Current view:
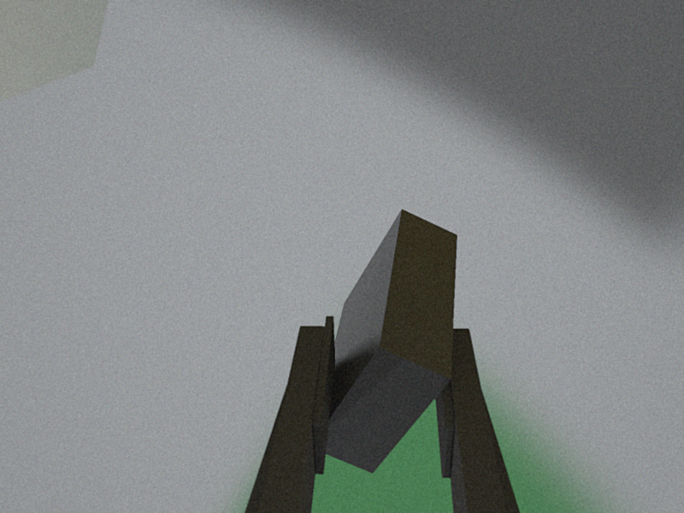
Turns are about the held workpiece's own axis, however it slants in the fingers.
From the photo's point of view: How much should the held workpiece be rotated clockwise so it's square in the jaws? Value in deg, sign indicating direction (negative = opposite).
-25
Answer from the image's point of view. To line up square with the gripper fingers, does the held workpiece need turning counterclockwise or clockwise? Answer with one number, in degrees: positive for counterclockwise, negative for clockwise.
25
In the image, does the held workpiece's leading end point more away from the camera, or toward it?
Away
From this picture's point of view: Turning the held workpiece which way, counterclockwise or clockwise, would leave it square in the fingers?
Counterclockwise
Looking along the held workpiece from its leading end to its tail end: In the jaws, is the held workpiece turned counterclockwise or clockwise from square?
Counterclockwise
